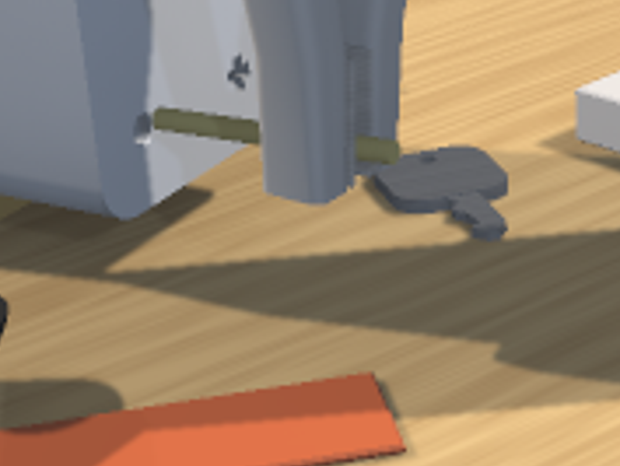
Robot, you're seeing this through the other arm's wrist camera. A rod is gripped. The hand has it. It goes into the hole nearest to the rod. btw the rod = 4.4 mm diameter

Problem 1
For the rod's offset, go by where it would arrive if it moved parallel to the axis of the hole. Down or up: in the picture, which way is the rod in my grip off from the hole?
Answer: up

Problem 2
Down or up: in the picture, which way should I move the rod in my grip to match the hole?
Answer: down
